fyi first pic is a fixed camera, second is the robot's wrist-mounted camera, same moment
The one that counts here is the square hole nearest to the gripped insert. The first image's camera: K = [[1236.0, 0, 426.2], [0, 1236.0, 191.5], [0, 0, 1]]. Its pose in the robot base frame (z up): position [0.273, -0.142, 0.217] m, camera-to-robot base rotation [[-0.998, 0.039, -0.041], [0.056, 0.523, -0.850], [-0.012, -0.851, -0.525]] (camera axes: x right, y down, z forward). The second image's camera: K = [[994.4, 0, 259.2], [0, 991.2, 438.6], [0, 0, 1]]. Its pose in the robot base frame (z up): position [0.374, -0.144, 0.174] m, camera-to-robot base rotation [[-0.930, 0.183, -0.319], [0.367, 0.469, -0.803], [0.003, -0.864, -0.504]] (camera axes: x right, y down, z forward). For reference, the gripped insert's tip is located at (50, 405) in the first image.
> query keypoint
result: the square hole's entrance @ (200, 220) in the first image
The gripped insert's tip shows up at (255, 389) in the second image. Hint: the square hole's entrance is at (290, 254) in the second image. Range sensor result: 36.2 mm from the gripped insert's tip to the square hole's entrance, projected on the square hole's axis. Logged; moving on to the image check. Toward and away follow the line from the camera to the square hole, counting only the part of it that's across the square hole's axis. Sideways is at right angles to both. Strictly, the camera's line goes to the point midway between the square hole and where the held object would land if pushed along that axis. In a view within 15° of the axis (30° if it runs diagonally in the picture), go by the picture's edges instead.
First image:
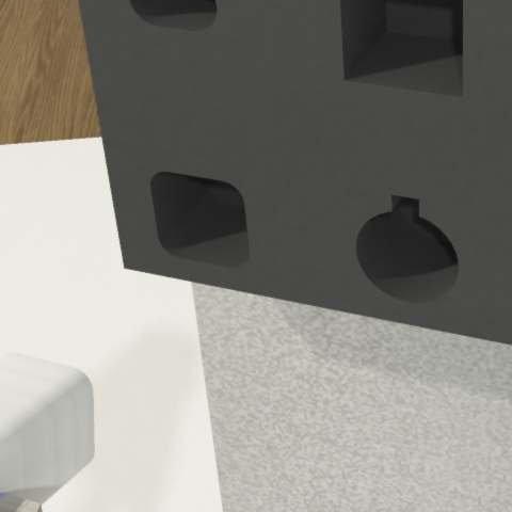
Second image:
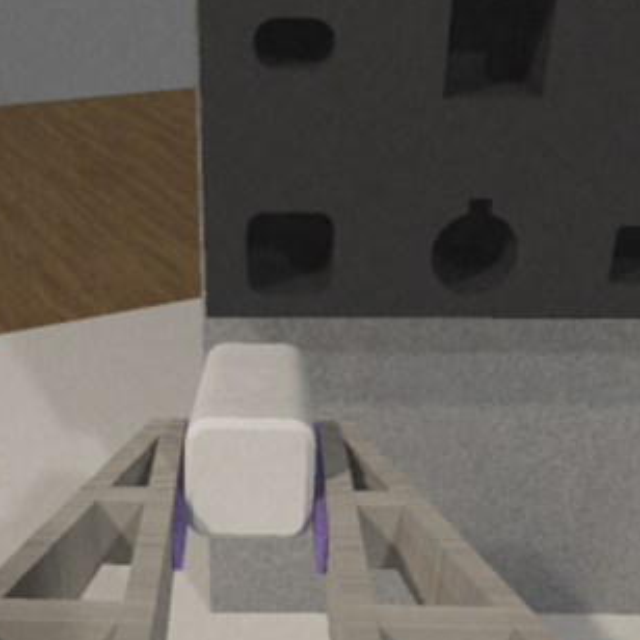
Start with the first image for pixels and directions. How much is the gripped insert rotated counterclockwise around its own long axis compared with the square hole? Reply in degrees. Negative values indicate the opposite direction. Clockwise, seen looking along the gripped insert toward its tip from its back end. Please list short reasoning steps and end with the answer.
Across its tip, its midline runs from (48, 362) to (51, 447)
Matched to the square hole, that would run from (47, 362) to (52, 447)
So it's rolled about 1° clockwise
Answer: -1

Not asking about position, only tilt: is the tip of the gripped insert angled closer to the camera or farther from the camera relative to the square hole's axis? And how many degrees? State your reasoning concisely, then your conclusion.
If it were straight, the gripped insert would be seen about 54° from end-on
It's seen about 45° from end-on
Its back end leans 54 - 45 = 9° closer to the camera, so its tip points farther from the camera
Answer: 9° farther

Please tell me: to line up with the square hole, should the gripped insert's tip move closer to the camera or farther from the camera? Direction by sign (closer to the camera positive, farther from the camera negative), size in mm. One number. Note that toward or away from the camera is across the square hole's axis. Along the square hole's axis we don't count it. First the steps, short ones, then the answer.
The first image: tip at (50, 405), square hole at (200, 220)
The second image: tip at (255, 389), square hole at (290, 254)
Let g be the gap along the axis, d the offset away from the first image's camera, and s the offset to the right in the first image
s ≈ 1.5 mm
In the first image it looks 33.7 mm out along the axis: 0.69 g + 0.72 d = 33.7
In the second image it looks -7.3 mm across the axis (right is positive): -0.69 d + 0.72 s = -7.3
Solving: g = 36.2 mm, d = 12.1 mm
Answer: 12.1

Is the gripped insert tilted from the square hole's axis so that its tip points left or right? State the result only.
Right

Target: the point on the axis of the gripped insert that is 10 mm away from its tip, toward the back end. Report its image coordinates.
(6, 439)

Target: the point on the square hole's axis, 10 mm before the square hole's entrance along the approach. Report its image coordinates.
(170, 254)

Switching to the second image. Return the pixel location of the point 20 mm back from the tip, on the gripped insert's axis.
(253, 425)

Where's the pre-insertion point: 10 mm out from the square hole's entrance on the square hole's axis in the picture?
(291, 273)

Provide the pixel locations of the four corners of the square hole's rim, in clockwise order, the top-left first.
(246, 211), (335, 212), (332, 295), (246, 294)

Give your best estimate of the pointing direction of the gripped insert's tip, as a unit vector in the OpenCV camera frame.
[0.01, -0.31, 0.95]

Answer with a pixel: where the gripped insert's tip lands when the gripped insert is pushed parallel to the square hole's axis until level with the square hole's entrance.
(256, 304)

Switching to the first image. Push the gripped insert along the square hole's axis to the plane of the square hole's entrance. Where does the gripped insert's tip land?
(172, 266)
